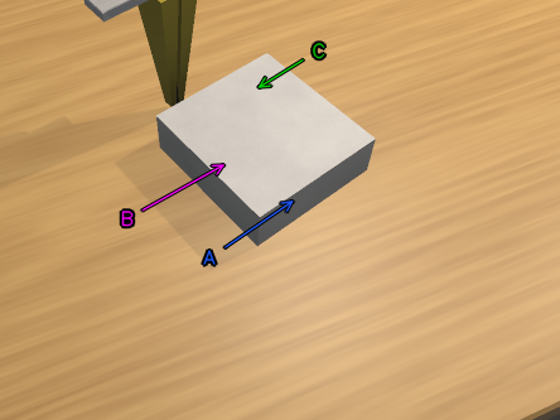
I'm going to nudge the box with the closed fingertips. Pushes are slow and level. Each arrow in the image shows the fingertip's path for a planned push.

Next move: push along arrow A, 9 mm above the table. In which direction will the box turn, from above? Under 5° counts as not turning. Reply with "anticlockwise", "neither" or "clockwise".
anticlockwise
